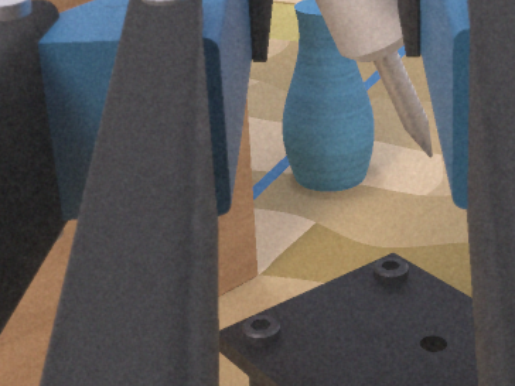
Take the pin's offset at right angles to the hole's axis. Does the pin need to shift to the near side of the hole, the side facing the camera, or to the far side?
far
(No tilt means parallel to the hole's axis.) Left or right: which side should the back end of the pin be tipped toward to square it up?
Right
